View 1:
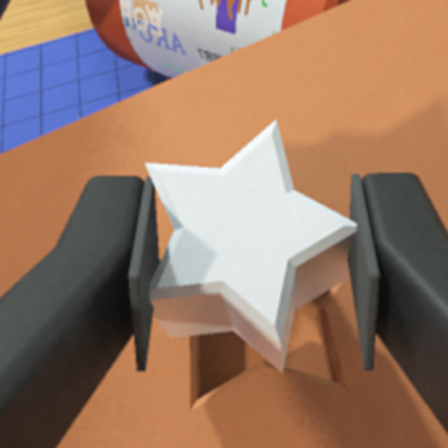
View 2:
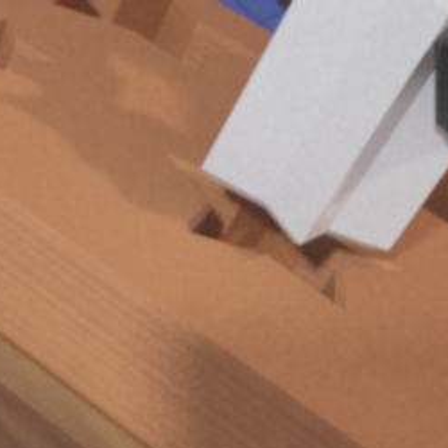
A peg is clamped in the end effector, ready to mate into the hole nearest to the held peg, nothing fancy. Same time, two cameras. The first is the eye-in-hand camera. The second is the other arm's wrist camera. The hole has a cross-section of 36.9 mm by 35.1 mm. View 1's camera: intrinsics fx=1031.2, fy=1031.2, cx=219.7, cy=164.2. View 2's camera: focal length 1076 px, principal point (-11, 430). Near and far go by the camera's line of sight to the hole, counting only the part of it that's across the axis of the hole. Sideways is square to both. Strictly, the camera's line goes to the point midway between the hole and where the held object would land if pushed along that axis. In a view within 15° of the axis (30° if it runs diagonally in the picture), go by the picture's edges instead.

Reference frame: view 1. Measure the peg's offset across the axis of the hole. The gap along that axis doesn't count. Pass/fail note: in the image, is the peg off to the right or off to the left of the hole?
Off to the left
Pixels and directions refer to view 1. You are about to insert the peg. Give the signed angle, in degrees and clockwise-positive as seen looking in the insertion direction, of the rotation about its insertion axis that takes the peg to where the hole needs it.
-25°
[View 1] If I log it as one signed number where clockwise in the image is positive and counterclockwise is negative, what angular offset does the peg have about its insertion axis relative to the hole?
25°
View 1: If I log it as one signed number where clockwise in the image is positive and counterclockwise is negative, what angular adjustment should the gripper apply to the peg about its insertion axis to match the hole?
-25°
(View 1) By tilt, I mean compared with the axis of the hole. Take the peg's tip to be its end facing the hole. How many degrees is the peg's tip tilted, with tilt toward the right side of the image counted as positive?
2°
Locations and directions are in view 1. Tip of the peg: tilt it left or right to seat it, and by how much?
Left by 2°
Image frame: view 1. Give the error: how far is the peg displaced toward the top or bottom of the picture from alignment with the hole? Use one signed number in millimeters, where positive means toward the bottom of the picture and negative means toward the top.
-1.3 mm
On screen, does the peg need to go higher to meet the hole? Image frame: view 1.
No
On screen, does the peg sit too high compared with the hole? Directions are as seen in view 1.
Yes
